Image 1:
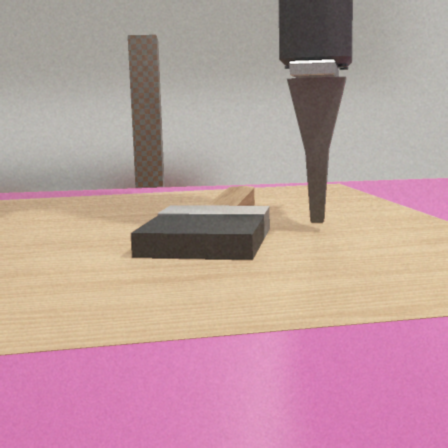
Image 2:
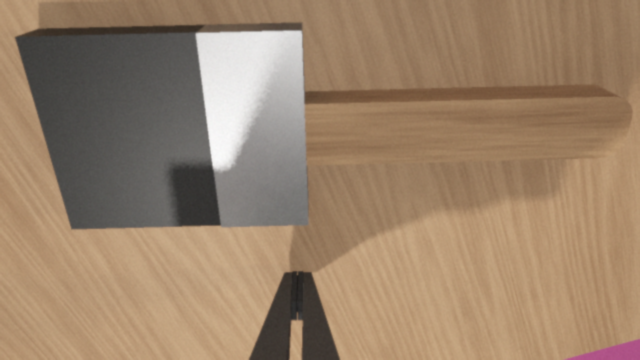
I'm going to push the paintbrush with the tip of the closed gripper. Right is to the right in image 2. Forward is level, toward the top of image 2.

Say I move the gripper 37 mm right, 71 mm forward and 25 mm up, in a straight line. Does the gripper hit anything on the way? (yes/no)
no
